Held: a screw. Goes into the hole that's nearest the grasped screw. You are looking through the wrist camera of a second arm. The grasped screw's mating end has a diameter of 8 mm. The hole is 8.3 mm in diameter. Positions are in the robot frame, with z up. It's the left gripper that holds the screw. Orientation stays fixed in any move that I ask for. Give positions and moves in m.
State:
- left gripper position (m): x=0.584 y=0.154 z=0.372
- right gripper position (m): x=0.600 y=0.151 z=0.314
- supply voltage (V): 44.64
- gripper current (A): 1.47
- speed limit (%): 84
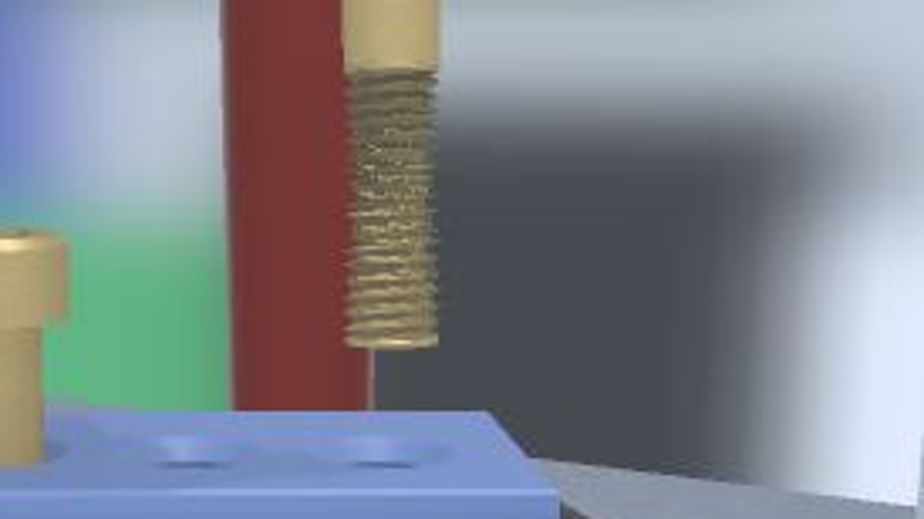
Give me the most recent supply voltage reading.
44.64 V

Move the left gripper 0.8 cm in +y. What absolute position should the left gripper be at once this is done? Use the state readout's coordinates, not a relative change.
x=0.584 y=0.162 z=0.372
